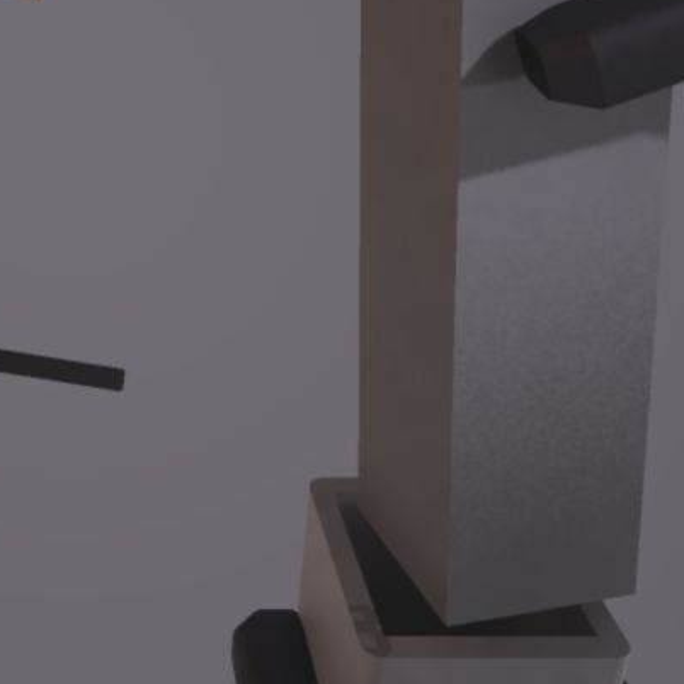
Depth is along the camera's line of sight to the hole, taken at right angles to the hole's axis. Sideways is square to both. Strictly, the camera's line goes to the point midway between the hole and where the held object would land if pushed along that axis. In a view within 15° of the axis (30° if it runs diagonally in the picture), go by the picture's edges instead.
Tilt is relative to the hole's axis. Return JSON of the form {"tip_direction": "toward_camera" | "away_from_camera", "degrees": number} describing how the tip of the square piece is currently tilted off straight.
{"tip_direction": "toward_camera", "degrees": 5}
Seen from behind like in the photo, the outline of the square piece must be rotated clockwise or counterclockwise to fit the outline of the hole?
clockwise
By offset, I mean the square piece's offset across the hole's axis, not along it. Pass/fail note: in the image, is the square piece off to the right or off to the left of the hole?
Off to the right
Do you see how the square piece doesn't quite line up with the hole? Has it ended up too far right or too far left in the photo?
It's ended up too far right.
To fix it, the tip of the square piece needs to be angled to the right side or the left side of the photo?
It needs to be angled to the left side.
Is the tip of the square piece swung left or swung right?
It's swung right.
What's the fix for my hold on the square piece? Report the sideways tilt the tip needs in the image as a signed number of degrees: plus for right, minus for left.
-6°
